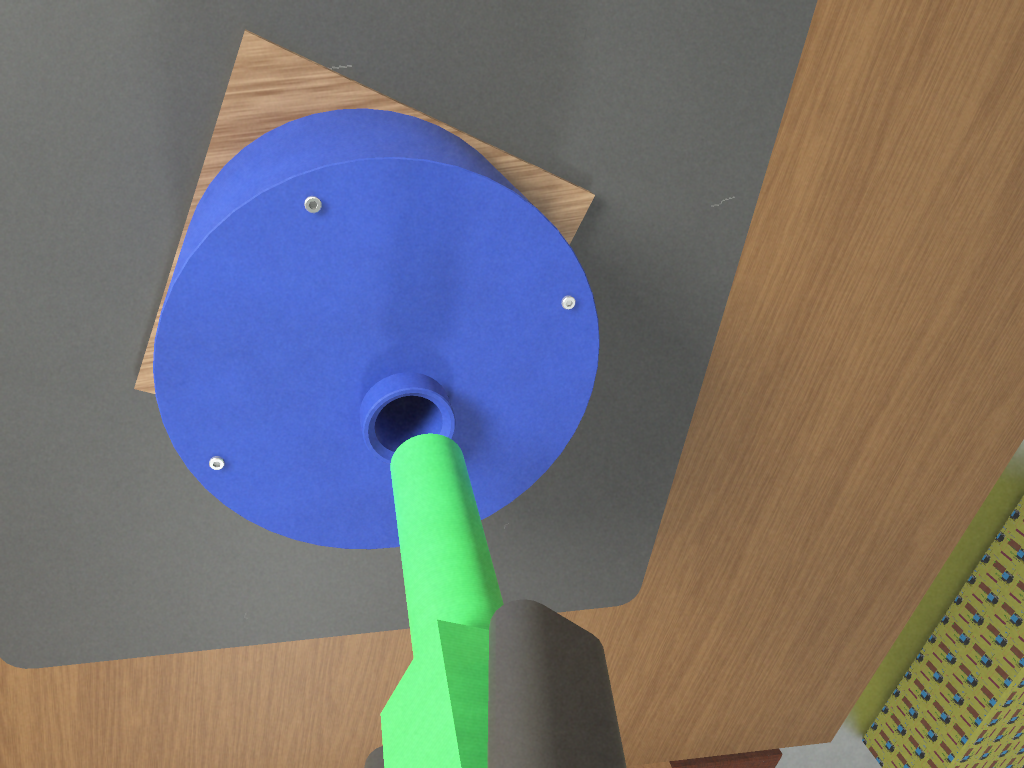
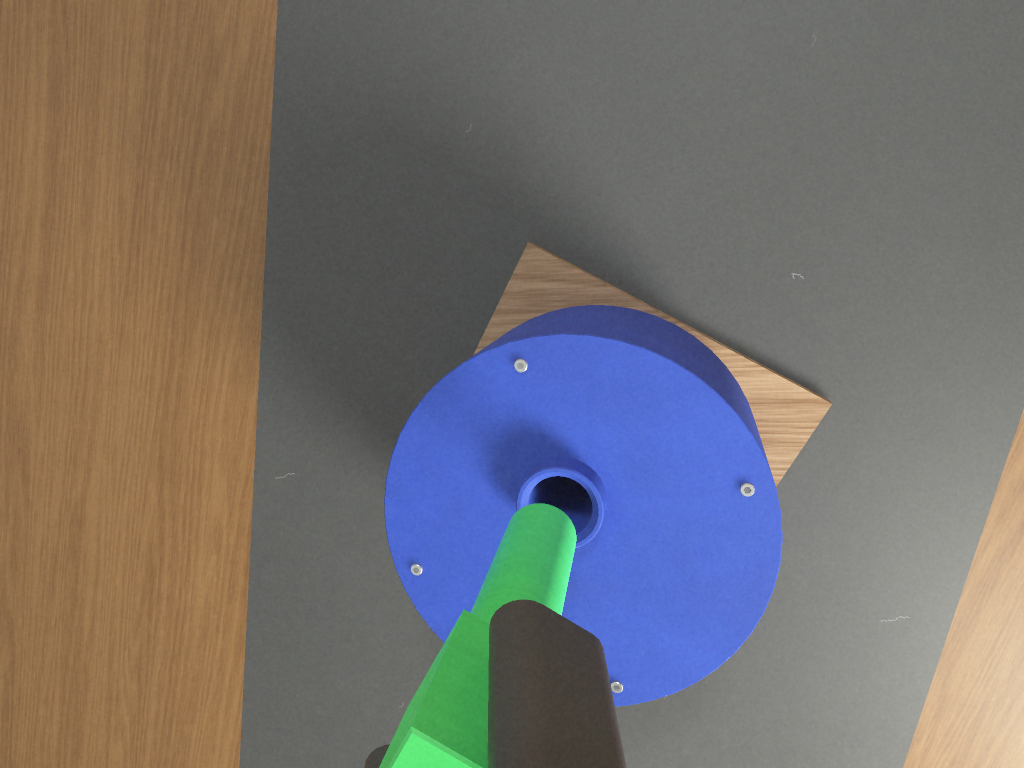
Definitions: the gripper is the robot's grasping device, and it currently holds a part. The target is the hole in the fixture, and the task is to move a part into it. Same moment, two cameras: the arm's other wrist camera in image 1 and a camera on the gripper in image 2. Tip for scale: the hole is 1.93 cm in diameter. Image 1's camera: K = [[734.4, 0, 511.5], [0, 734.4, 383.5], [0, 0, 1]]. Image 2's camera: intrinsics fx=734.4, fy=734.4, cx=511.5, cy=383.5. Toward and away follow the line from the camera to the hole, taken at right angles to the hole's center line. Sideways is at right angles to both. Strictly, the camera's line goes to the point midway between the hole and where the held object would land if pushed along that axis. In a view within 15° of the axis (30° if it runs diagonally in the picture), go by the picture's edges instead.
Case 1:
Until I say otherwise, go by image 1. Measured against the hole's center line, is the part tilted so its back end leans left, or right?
left

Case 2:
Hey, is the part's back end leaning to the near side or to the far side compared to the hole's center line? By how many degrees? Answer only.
near side, 1°

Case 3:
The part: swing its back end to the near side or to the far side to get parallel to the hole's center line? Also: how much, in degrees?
far side, 1°
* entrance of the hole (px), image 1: [410, 429]
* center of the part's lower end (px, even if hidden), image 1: [426, 459]
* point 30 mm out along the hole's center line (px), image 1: [428, 494]
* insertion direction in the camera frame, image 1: [-0.27, -0.49, 0.83]
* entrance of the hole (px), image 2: [559, 509]
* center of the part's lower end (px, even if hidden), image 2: [542, 532]
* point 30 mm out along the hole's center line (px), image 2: [539, 554]
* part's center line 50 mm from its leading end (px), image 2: [510, 634]
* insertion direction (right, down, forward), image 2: [0.23, -0.23, 0.95]
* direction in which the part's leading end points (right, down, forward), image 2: [0.17, -0.23, 0.96]
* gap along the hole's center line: 16.3 mm
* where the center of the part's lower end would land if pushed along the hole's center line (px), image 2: [552, 510]
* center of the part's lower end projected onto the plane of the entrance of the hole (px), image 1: [416, 426]
